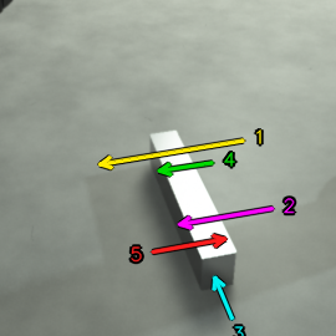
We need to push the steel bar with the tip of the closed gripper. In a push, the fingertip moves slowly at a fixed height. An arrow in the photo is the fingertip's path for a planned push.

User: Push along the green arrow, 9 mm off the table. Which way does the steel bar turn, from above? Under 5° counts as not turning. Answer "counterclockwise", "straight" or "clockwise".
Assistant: counterclockwise

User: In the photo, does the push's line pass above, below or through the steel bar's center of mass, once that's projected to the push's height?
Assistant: Above it

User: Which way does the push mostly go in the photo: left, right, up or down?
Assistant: left

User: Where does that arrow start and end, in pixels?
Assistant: From (211, 162) to (159, 170)
